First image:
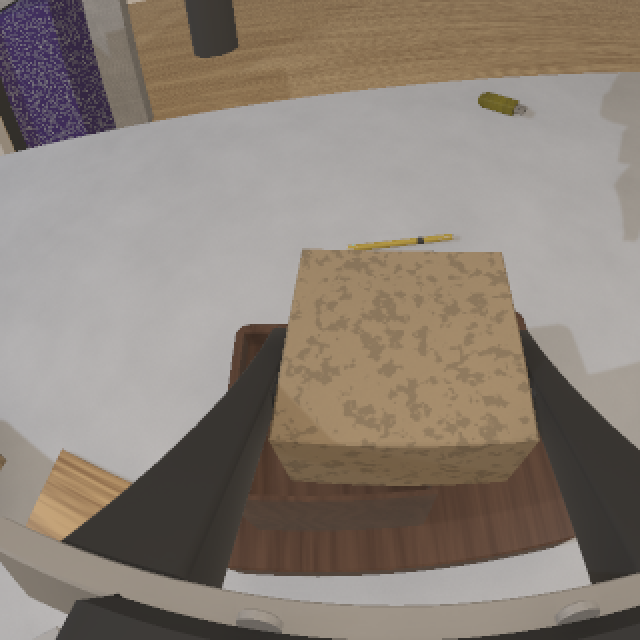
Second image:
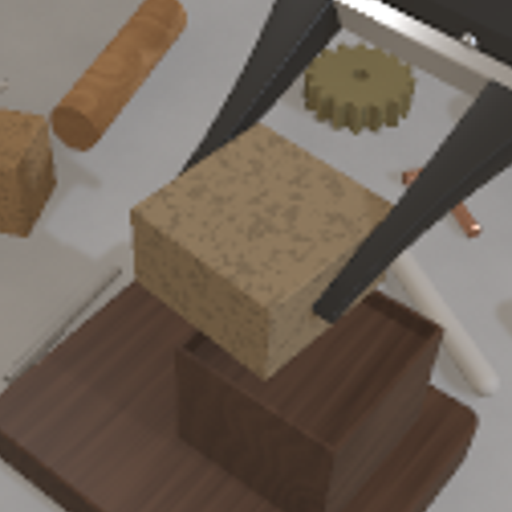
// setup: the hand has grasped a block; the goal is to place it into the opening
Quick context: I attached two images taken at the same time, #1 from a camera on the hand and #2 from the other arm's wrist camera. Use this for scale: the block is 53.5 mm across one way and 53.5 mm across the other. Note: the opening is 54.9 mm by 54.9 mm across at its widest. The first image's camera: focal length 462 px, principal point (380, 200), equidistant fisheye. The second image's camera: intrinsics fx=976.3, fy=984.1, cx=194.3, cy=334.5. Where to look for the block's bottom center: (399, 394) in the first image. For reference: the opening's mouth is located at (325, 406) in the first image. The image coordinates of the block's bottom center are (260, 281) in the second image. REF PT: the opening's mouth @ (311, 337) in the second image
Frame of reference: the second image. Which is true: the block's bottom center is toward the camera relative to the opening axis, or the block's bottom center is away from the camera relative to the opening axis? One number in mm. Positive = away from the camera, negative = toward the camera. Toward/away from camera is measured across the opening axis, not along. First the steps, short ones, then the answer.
The second image: bottom at (260, 281), opening at (311, 337)
The first image: bottom at (399, 394), opening at (325, 406)
Let g be the gap along the axis, d the offset away from the second image's camera, and s the offset to the right in the second image
s ≈ -17.0 mm
In the second image it looks 14.7 mm out along the axis: 0.64 g + 0.77 d + 0.03 s = 14.7
In the first image it looks -0.9 mm out along the axis: 0.43 g - 0.84 d - 0.34 s = -0.9
Solving: g = 8.8 mm, d = 12.5 mm
Final answer: 12.5
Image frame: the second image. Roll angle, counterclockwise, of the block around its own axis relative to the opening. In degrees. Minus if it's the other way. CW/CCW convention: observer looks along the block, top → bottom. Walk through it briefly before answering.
Across its bottom, its midline runs from (199, 237) to (326, 328)
Matched to the opening, that would run from (193, 241) to (331, 323)
So it's rolled about 5° clockwise
Final answer: -5
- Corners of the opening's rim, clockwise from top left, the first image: (244, 333), (409, 327), (431, 488), (226, 493)
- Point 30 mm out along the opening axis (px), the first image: (314, 354)
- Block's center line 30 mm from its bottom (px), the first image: (404, 335)
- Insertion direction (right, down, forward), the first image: [0.00, 0.78, 0.63]
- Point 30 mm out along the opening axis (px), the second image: (320, 268)
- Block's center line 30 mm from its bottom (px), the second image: (264, 208)
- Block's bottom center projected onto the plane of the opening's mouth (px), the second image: (258, 301)
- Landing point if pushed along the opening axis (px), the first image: (398, 407)
